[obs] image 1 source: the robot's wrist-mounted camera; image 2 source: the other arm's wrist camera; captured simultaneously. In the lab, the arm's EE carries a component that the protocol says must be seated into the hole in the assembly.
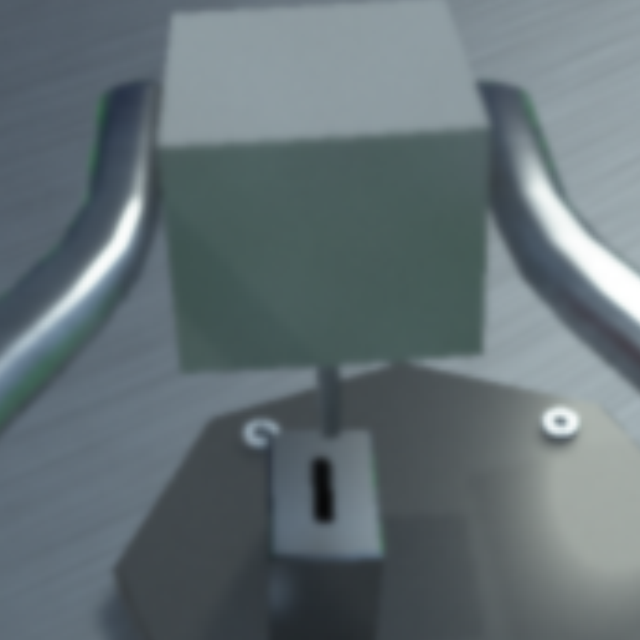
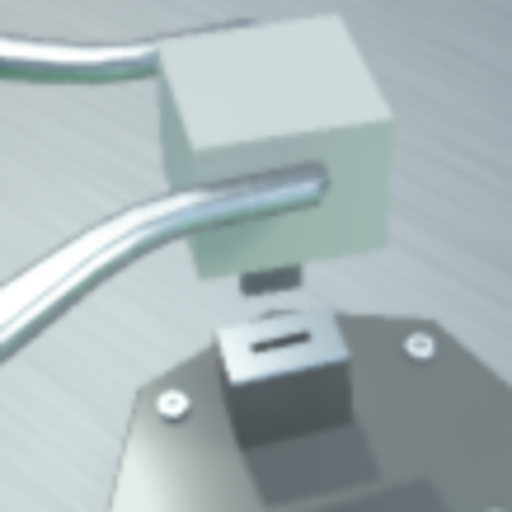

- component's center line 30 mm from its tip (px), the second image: x=270, y=116
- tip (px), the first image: x=329, y=410
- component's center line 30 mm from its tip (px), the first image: x=318, y=131
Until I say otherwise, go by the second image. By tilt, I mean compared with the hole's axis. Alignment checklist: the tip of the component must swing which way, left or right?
right
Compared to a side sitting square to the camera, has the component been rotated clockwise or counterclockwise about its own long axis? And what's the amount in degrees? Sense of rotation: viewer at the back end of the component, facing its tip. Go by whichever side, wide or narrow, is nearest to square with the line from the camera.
counterclockwise, 14°
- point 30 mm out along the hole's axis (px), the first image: x=332, y=253
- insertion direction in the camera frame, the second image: [0.05, 0.64, 0.77]
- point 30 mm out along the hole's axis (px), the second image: x=267, y=192
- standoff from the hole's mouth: 11.8 mm
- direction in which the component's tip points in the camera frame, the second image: [0.00, 0.69, 0.72]
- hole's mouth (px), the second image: x=280, y=342
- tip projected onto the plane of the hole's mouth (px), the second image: x=276, y=344
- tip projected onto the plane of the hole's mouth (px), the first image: x=325, y=494
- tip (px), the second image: x=271, y=288
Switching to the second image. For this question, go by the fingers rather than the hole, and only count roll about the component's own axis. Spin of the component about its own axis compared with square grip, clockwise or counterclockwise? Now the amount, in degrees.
0°
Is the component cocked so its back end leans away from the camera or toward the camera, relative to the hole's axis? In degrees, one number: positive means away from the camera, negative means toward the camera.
+4
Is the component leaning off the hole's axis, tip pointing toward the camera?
yes
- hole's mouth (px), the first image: x=322, y=489
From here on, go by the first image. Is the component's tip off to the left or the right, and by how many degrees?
The right, 3°
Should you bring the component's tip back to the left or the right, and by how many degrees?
The left, 3°
